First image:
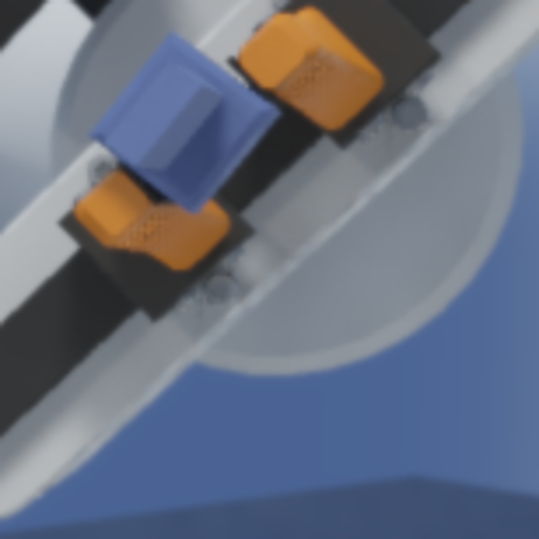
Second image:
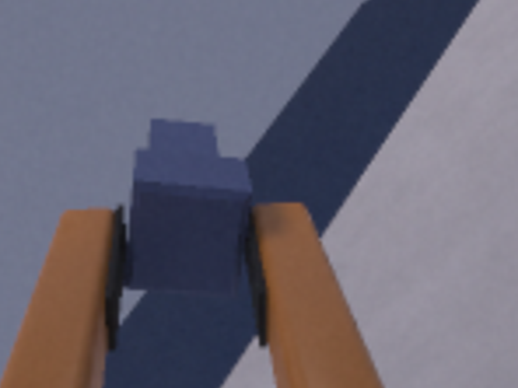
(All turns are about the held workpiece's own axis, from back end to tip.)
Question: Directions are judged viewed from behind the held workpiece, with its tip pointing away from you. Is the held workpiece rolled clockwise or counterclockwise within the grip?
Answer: Clockwise
